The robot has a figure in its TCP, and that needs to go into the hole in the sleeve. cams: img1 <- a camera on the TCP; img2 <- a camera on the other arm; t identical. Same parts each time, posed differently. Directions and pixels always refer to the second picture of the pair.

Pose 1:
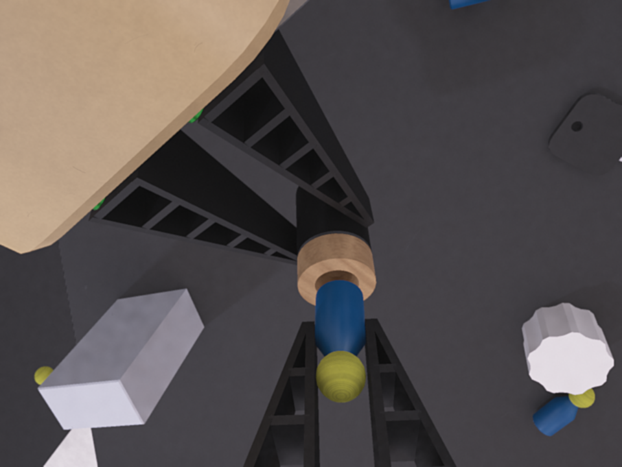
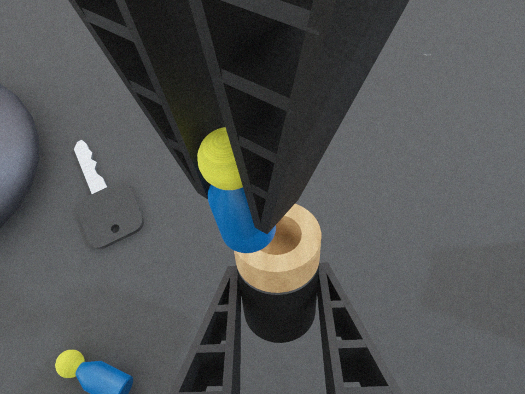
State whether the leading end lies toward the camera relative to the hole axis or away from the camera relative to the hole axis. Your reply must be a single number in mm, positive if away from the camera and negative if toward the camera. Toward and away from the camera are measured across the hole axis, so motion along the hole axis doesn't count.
-7.2
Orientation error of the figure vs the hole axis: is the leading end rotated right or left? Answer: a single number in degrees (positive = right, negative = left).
4
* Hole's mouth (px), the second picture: (276, 234)
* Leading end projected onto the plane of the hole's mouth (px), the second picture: (252, 260)
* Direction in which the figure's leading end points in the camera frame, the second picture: [0.11, 0.53, 0.84]

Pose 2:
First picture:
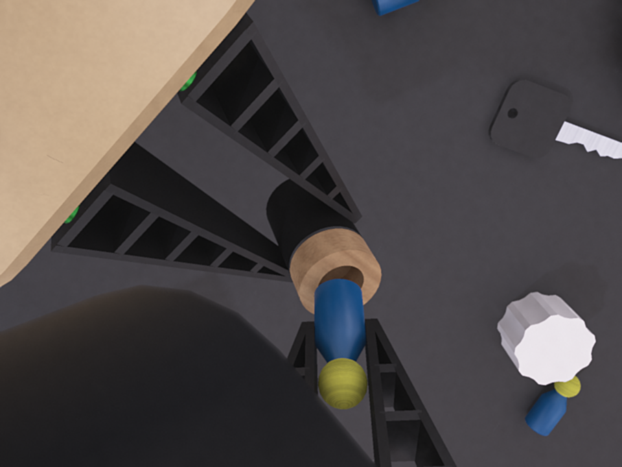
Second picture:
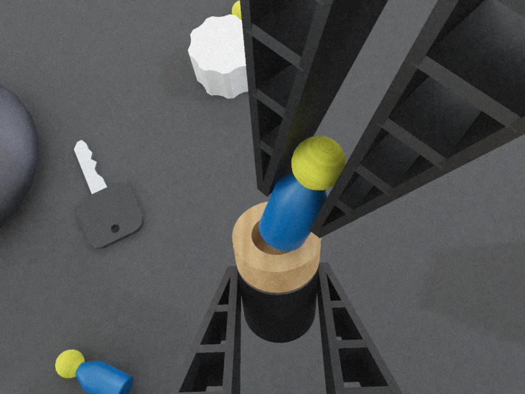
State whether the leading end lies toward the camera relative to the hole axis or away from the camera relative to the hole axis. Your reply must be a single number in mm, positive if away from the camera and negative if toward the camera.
-0.7
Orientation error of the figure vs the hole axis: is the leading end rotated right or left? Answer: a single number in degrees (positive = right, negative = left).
-17
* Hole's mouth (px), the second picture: (276, 234)
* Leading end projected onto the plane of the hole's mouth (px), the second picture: (282, 236)
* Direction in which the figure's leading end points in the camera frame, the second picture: [-0.25, 0.57, 0.78]

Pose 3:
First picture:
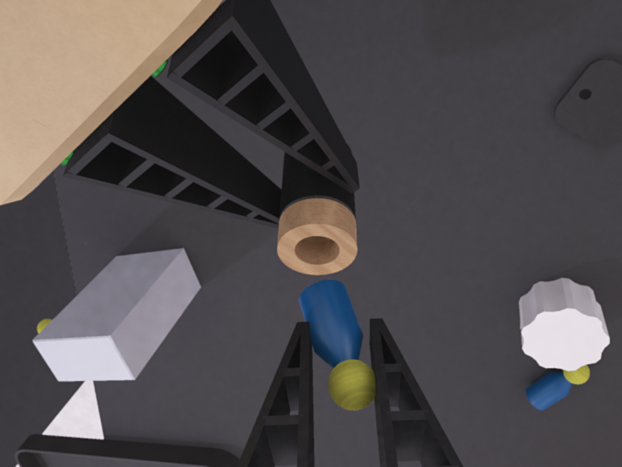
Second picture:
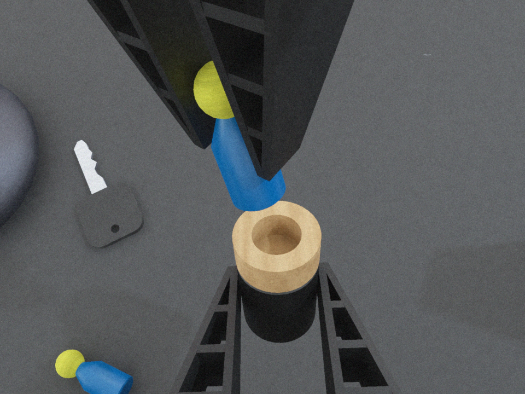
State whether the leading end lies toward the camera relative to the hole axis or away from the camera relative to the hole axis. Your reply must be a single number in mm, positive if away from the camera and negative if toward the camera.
-1.7
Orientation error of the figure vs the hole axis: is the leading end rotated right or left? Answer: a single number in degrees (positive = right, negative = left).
12
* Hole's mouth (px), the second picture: (276, 234)
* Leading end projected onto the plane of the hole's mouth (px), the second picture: (262, 240)
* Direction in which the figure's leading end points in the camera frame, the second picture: [0.26, 0.75, 0.60]

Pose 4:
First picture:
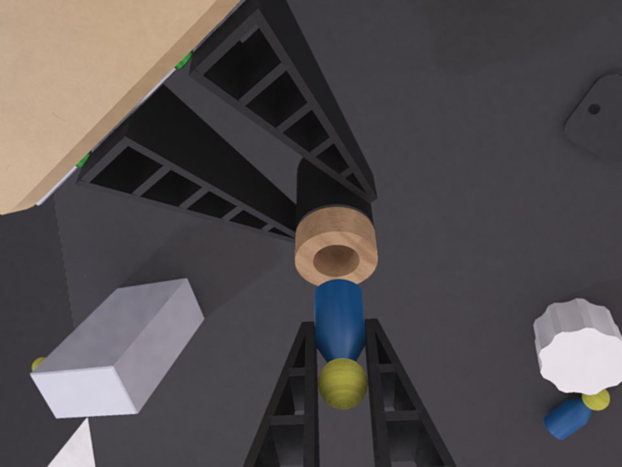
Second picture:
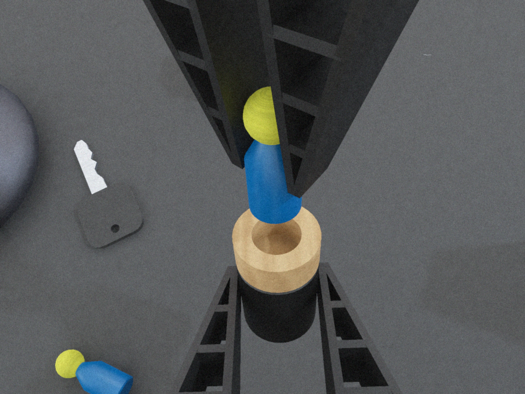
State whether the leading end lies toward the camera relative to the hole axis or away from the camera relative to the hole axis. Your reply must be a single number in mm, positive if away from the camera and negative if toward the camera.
0.0
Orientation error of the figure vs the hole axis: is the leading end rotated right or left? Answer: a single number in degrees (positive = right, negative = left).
0
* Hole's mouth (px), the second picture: (276, 234)
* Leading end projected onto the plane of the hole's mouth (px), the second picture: (276, 234)
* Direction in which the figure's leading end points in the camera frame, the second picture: [0.05, 0.66, 0.75]

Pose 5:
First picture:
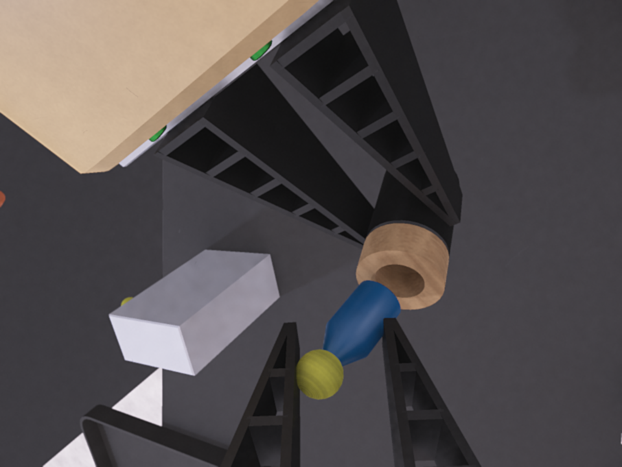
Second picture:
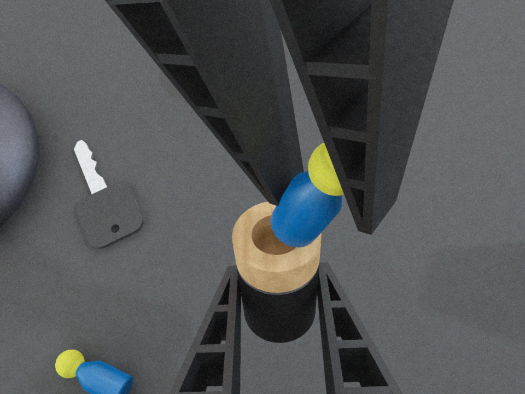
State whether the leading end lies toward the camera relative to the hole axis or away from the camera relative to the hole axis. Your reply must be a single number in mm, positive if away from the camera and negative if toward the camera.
-0.6
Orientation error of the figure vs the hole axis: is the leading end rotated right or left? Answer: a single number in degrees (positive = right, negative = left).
-18
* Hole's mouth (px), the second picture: (276, 234)
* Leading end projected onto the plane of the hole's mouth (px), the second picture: (294, 235)
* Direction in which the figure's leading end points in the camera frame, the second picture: [-0.26, 0.48, 0.84]
